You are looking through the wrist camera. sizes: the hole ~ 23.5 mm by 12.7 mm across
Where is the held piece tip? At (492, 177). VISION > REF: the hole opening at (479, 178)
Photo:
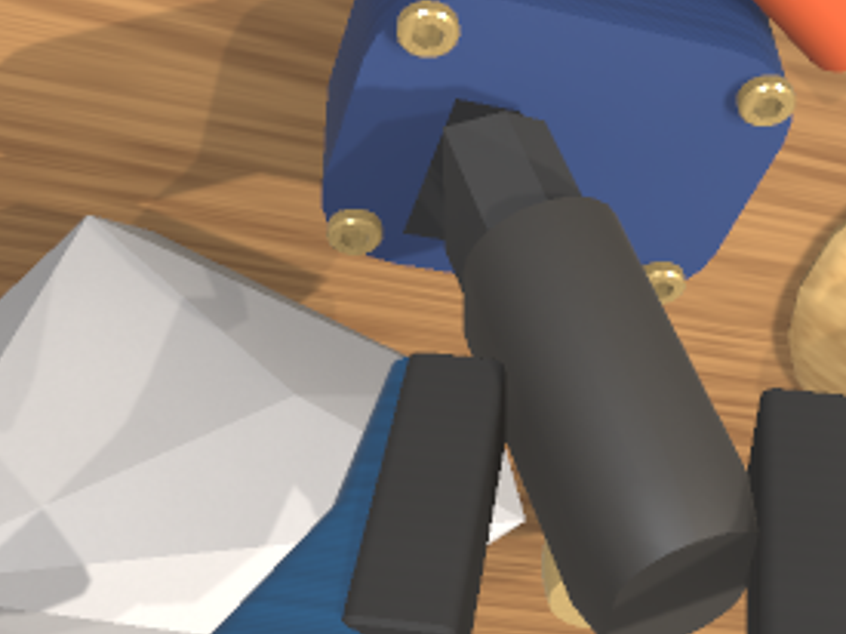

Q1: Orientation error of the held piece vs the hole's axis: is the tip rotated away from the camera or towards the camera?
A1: Towards

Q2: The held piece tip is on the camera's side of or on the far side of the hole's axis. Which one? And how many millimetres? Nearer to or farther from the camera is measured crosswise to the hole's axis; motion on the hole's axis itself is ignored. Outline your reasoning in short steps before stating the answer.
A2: Tip at (492, 177), hole at (479, 178)
Gap along the axis ≈ 3.8 mm
Pushed straight in, it lands at (491, 154)
Its miss has a component of 23.0 px towards the camera
Scale that way ≈ 5.88 px/mm
Offset = 23.0 / 5.88 = 3.9 mm
Answer: 3.9 mm to the camera's side

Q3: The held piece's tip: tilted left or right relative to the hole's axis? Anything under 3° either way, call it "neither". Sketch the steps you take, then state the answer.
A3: Tip at (492, 177)
50 mm back along its center line: (666, 561)
If it were straight, that would be at (516, 566)
The difference has a component of 153.6 px right
At about 10.62 px/mm, that's 153.6 / 10.62 = 14.5 mm
Its back end leans asin(14.5 / 50) = 17° that way, so its tip points left
Answer: Left

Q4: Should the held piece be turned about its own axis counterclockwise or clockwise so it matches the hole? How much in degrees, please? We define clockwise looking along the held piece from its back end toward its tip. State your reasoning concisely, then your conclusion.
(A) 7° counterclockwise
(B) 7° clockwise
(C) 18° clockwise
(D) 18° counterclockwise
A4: Across its tip, its midline runs from (443, 190) to (541, 163)
Matched to the hole, that would run from (445, 180) to (538, 174)
So it's rolled about 18° counterclockwise
Answer: C
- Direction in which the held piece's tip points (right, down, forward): [-0.37, -0.72, 0.59]
